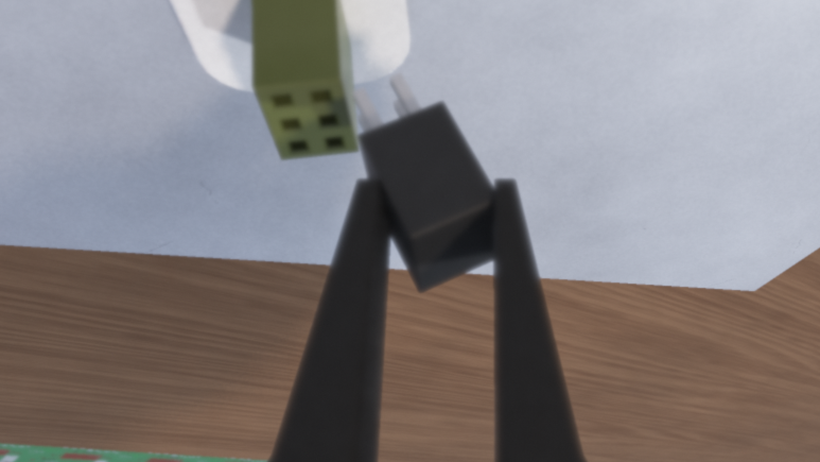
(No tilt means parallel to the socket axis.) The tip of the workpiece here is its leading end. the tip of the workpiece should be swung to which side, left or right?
right
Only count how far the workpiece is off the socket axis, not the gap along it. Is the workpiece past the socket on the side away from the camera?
No
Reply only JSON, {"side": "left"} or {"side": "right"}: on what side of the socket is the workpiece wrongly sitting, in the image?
{"side": "right"}
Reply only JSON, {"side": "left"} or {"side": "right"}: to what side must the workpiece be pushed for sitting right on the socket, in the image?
{"side": "left"}
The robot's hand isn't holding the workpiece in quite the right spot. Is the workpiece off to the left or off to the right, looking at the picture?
It's off to the right.
